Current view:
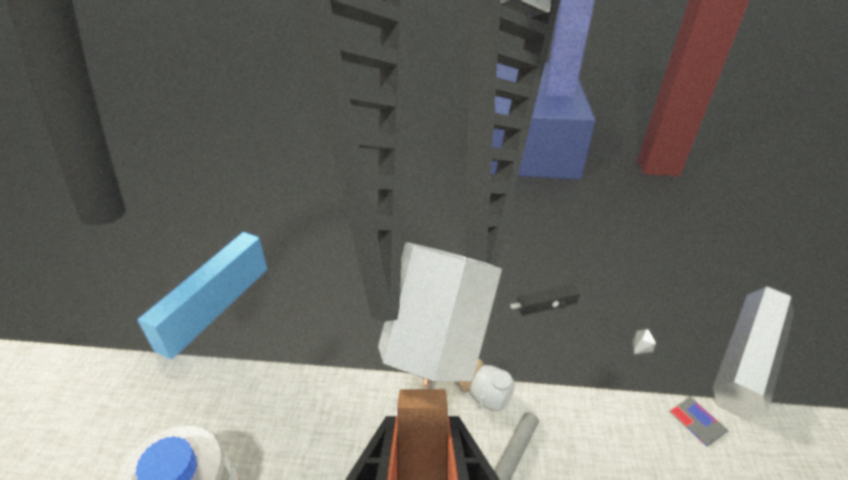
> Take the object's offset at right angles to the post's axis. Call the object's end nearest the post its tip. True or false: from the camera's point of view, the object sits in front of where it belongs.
False
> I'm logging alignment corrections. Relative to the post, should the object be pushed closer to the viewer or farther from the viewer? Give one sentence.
It should be pushed closer to the viewer.
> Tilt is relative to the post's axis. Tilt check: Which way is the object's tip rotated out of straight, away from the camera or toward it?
The tip is rotated 2° toward the camera.
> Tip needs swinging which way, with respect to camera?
Away from the camera.
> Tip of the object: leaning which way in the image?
Left
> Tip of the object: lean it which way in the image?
Right
